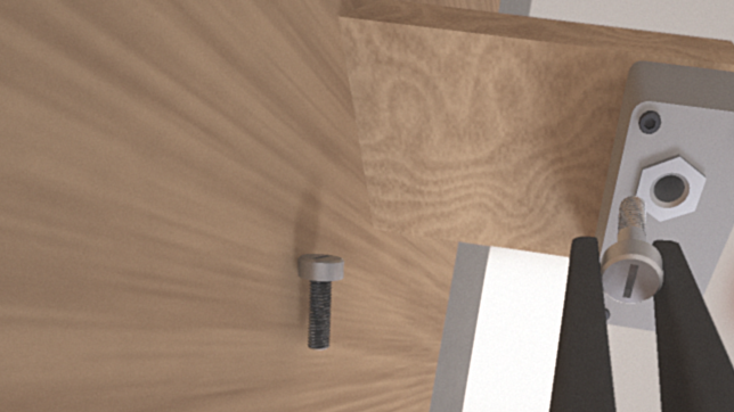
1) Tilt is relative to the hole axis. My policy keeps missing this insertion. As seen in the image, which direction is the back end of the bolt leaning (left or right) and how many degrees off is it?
Left, 2 degrees
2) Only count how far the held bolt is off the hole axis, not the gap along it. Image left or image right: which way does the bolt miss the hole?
Image left
